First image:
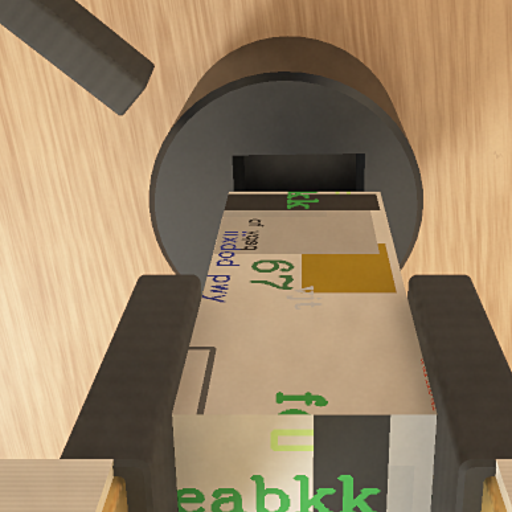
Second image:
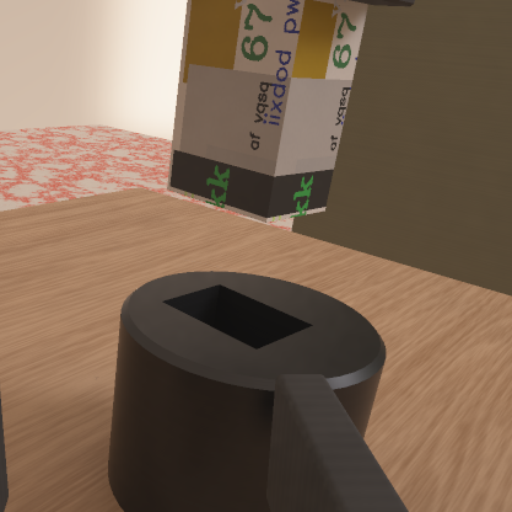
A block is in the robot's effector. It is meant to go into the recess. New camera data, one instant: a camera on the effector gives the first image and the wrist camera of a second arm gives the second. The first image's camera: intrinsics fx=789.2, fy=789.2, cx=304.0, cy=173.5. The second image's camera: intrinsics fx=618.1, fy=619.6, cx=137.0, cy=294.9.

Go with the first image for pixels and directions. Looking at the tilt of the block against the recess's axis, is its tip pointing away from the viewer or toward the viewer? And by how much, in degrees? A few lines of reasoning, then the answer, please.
If it were straight, the block would be seen about 24° from end-on
It's seen about 24° from end-on
Its rear end leans 24 - 24 = 0°
=> 0°
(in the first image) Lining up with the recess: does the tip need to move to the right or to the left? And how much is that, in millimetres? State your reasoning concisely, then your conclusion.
Tip at (304, 243), recess at (299, 200)
Gap along the axis ≈ 27.1 mm
Pushed straight in, it lands at (304, 191)
Its miss has a component of 5.1 px to the right
Scale that way ≈ 4.55 px/mm
Offset = 5.1 / 4.55 = 1.1 mm
=> 1.1 mm left
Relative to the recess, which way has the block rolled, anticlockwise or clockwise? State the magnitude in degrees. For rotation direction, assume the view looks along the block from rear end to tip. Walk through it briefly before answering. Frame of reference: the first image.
Across its tip, its midline runs from (230, 243) to (378, 243)
Matched to the recess, that would run from (230, 244) to (378, 242)
So it's rolled about 1° clockwise
=> 1° clockwise
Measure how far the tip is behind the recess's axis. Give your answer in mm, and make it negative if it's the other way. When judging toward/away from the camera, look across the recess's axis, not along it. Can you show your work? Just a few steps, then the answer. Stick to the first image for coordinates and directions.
The first image: tip at (304, 243), recess at (299, 200)
The second image: tip at (244, 200), recess at (236, 313)
Let g be the gap along the axis, d the offset away from the first image's camera, and s the offset to the right in the first image
s ≈ 1.1 mm
In the first image it looks 7.9 mm out along the axis: 0.36 g + 0.93 d - 0.01 s = 7.9
In the second image it looks 24.5 mm out along the axis: 0.92 g + 0.32 d + 0.24 s = 24.5
Solving: g = 27.0 mm, d = -2.0 mm
=> -2.0
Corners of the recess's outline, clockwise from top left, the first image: (232, 155), (364, 153), (363, 244), (236, 246)
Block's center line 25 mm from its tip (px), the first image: (304, 309)
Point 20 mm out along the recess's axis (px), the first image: (298, 237)
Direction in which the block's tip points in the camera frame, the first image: [0.00, -0.33, 0.94]
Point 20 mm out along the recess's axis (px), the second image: (249, 231)
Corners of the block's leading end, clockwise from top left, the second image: (166, 189), (227, 182), (325, 211), (266, 222)
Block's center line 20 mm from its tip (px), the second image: (259, 104)
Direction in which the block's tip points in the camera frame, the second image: [-0.09, 0.92, 0.39]
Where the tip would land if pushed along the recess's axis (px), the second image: (226, 313)
